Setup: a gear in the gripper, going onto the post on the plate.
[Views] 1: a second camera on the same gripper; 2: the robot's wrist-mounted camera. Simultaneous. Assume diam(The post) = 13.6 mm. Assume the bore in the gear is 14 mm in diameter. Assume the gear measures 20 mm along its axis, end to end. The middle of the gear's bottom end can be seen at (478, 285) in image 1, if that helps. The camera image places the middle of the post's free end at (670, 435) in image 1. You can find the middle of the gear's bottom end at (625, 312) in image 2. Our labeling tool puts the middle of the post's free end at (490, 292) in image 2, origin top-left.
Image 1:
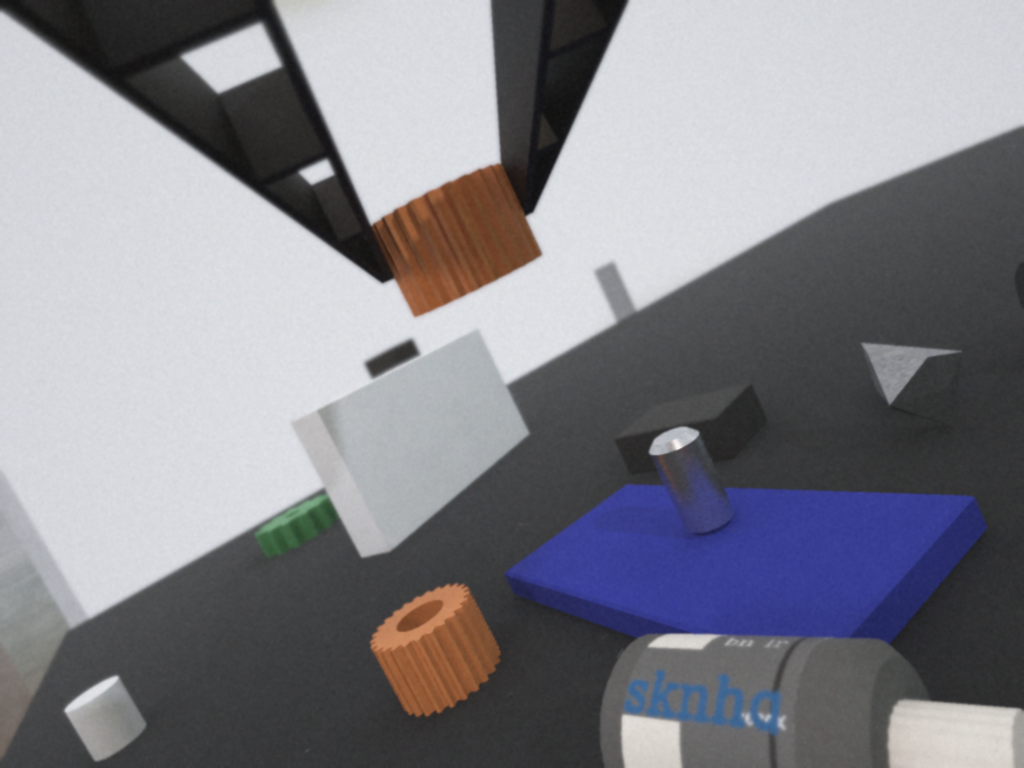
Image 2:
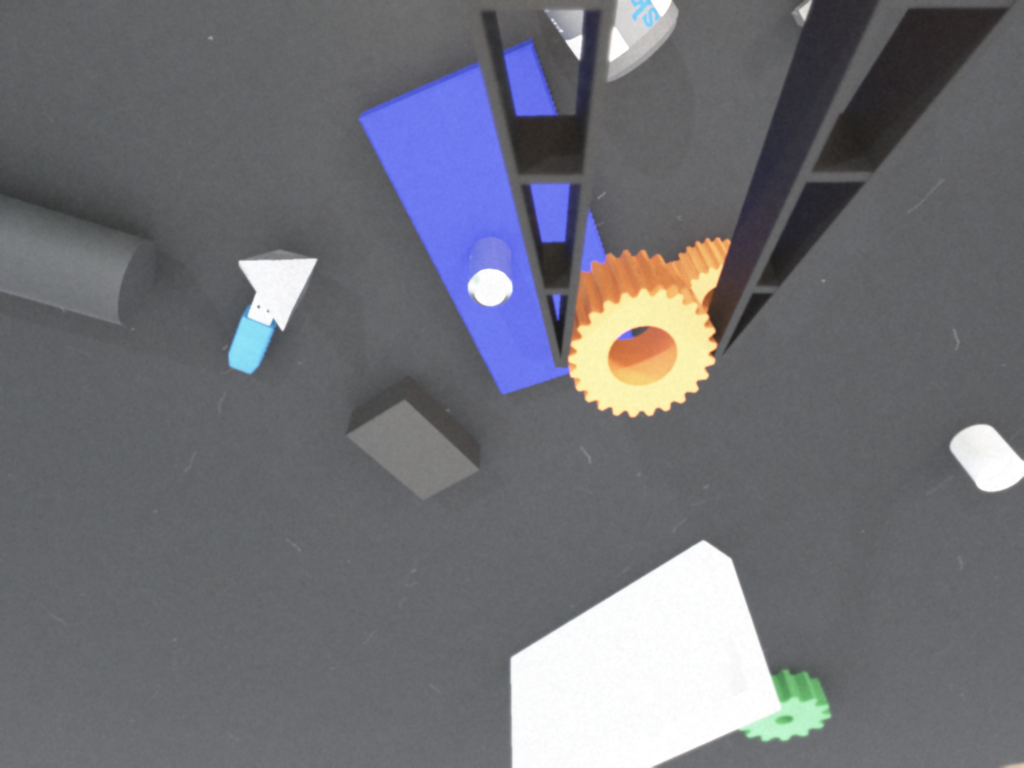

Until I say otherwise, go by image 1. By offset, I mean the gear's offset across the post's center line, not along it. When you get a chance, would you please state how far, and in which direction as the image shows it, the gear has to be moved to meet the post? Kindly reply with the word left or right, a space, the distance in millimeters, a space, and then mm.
right 25.1 mm
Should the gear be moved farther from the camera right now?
Yes
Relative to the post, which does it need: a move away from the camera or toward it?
away
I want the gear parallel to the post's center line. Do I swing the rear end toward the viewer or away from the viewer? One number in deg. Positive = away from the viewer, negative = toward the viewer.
5
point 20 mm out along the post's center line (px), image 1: (638, 365)
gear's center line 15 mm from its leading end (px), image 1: (445, 218)
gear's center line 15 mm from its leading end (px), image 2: (638, 345)
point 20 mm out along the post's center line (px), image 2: (489, 327)
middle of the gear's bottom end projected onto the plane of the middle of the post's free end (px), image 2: (597, 212)
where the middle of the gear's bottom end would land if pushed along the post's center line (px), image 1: (590, 517)
